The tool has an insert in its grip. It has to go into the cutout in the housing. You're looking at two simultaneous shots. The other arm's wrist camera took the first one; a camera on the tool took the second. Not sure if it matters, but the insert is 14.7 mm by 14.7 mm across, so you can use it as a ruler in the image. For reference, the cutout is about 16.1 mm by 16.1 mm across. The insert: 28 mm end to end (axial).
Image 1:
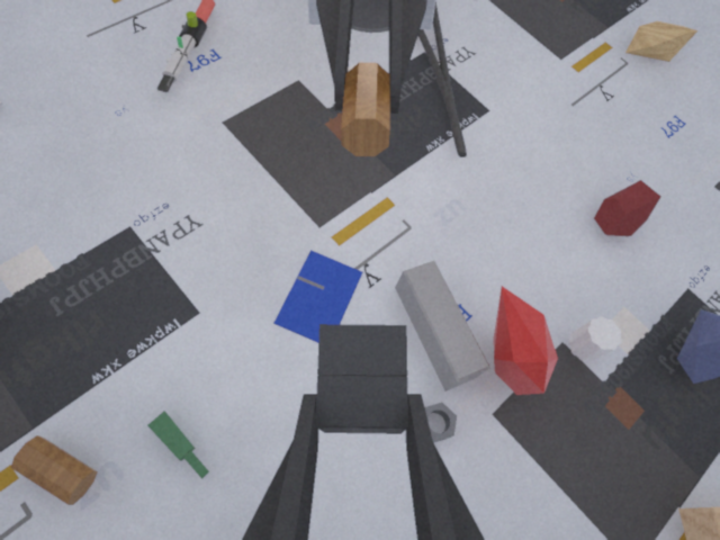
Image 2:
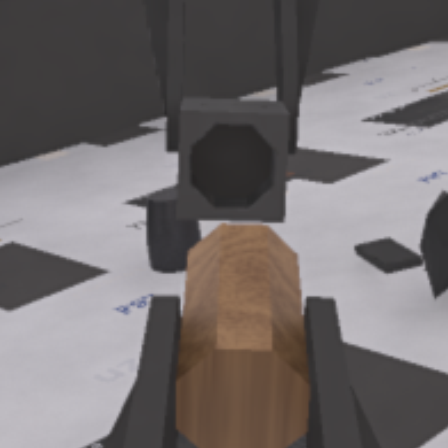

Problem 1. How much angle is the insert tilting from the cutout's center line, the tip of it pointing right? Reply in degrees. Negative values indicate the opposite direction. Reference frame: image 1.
-1

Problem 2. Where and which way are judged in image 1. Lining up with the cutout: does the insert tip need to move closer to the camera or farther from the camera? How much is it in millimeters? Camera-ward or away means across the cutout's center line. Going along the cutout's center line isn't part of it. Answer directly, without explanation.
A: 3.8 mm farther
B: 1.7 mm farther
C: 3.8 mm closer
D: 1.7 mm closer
C

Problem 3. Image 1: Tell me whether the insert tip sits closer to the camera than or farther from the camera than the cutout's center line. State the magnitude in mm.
Farther, 3.8 mm

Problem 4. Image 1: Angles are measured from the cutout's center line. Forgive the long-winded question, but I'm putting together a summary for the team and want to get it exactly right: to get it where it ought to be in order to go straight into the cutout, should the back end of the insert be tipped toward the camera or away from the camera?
Toward

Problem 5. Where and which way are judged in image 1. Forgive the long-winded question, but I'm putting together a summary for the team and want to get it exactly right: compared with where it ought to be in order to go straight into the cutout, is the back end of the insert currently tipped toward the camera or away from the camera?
Away

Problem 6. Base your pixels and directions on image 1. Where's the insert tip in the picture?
(365,138)

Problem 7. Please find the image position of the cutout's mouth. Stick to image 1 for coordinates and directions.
(363,334)

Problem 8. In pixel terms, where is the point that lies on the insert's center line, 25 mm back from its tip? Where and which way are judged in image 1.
(367,88)

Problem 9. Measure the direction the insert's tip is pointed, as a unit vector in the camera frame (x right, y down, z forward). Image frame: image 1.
[-0.04, 0.81, -0.58]

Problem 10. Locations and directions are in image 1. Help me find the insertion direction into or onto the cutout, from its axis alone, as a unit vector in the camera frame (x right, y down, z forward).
[-0.01, 0.94, -0.35]

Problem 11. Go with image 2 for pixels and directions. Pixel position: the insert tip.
(242,272)

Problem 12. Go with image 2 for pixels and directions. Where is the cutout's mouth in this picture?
(232,166)

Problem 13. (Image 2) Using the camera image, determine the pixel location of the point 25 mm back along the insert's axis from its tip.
(242,387)

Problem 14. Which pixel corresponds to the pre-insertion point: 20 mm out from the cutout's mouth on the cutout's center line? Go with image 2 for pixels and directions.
(234,186)

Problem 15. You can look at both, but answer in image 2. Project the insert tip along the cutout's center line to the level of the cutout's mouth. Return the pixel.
(233,186)

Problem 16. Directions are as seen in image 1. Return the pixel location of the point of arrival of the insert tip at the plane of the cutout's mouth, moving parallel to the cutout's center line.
(362,338)
